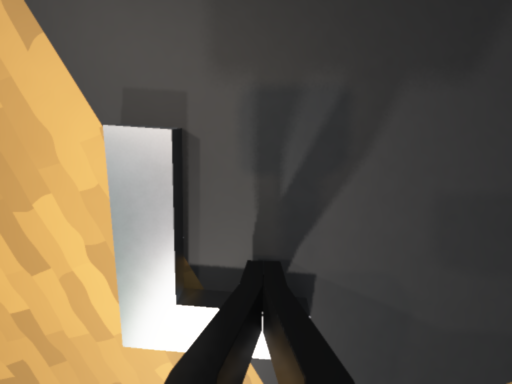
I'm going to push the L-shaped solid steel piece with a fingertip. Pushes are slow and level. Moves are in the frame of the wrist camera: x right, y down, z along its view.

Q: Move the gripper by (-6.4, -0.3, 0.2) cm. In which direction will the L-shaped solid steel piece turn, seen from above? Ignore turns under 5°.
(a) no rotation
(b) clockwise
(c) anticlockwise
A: a

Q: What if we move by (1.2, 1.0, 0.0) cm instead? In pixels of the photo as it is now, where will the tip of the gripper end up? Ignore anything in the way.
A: (287, 302)

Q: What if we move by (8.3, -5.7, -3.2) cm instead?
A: (490, 158)

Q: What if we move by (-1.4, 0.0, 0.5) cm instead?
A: (234, 279)
